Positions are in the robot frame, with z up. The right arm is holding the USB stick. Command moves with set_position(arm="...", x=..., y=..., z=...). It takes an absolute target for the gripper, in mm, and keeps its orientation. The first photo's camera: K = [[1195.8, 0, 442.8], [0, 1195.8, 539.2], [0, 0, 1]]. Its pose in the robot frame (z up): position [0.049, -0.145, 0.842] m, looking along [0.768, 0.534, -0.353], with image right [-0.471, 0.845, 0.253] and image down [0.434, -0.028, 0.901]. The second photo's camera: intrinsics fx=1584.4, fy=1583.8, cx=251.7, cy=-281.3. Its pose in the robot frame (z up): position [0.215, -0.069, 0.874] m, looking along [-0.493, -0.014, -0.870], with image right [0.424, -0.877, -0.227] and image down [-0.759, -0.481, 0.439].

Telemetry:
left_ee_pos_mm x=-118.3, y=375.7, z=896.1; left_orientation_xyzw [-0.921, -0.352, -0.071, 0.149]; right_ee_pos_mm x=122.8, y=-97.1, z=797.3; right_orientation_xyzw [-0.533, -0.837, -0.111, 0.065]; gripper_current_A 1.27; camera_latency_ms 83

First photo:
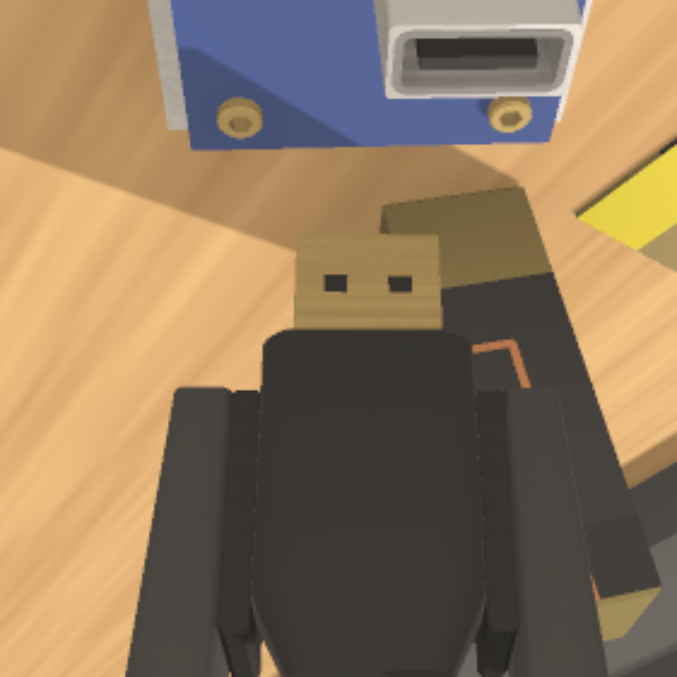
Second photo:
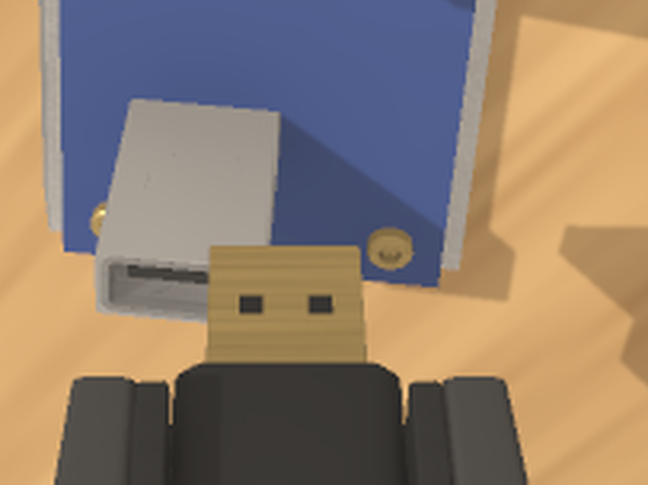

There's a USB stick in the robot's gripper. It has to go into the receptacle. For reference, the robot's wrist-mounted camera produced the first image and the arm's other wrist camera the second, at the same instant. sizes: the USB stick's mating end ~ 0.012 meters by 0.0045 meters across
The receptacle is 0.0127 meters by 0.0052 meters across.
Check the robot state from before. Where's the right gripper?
x=122.8, y=-97.1, z=797.3

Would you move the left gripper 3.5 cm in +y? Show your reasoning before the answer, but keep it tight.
Now at x=-118.3, y=375.7, z=896.1
Move by x=0.0, y=35.0, z=0.0
x: -118.3 + 0.0 = -118.3
y: 375.7 + 35.0 = 410.7
z: 896.1 + 0.0 = 896.1
Final answer: set_position(arm="left", x=-118.3, y=410.7, z=896.1)

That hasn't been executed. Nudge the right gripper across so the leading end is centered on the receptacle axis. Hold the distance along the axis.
set_position(arm="right", x=107.1, y=-93.8, z=798.6)
